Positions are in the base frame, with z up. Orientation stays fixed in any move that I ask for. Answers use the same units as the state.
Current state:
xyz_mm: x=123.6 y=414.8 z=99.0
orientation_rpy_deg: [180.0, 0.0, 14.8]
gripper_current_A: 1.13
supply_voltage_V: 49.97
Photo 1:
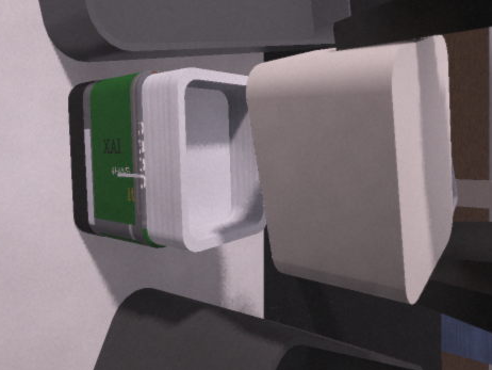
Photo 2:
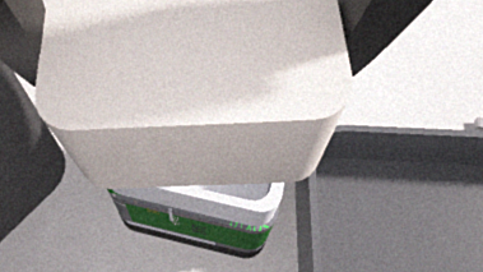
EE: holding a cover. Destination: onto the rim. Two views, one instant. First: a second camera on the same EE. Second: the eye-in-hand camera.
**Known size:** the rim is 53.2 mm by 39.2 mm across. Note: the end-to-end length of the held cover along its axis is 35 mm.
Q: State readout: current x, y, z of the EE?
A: x=123.6 y=414.8 z=99.0
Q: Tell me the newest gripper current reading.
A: 1.13 A
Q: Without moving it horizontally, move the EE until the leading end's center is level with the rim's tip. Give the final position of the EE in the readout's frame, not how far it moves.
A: x=123.6 y=414.8 z=73.8
